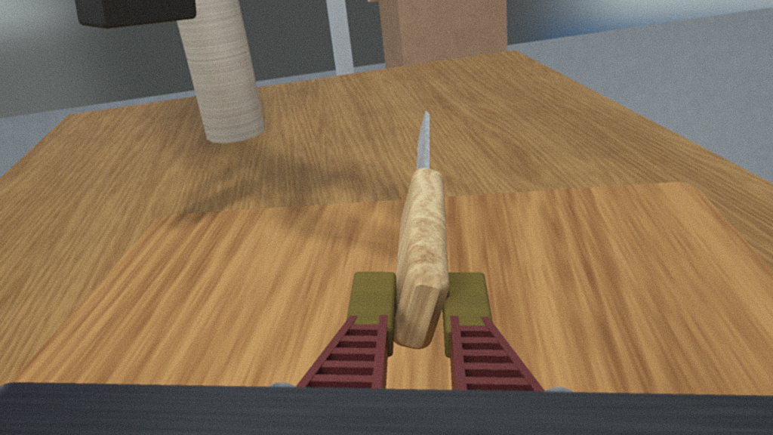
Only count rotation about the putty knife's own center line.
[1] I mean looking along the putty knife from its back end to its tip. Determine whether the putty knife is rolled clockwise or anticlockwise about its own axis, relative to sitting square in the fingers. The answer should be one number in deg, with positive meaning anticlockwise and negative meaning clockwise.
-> -14
